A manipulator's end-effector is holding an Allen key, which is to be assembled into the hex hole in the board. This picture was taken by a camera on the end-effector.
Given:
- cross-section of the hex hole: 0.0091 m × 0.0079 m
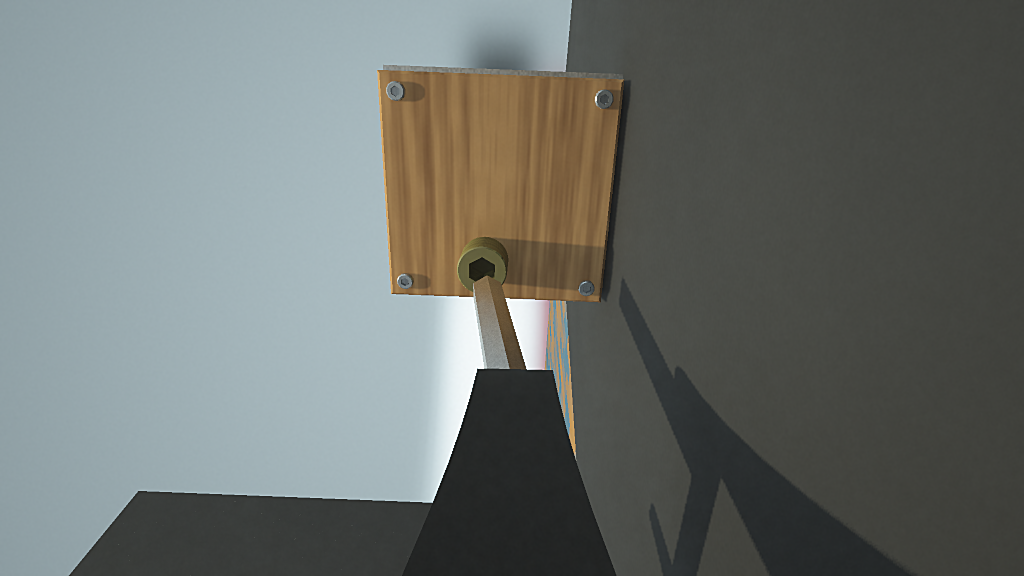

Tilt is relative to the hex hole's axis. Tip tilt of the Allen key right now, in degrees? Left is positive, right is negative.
+9.3°

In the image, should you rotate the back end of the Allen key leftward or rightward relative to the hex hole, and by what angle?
Leftward, 9.3°

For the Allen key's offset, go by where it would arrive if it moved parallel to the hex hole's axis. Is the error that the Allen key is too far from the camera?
No

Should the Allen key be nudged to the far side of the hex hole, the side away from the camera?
Yes

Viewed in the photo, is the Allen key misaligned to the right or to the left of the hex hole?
Right

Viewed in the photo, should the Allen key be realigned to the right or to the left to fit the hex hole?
Left

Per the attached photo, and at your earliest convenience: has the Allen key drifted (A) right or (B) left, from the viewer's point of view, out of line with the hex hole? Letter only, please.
A
